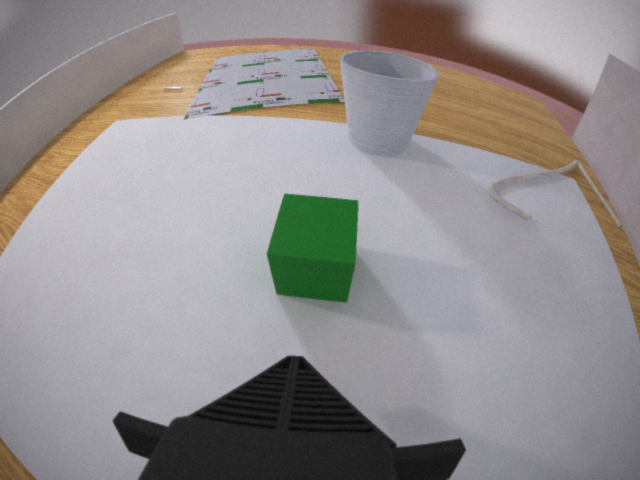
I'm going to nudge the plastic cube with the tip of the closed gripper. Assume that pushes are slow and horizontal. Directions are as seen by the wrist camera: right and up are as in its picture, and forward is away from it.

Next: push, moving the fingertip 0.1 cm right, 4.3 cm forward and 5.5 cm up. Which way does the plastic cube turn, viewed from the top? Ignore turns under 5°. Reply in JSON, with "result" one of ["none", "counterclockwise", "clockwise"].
{"result": "clockwise"}

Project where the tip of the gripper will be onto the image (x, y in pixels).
(301, 240)

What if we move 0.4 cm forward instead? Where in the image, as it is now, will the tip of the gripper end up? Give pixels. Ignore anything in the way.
(296, 360)

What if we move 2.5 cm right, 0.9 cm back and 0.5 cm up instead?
(353, 362)
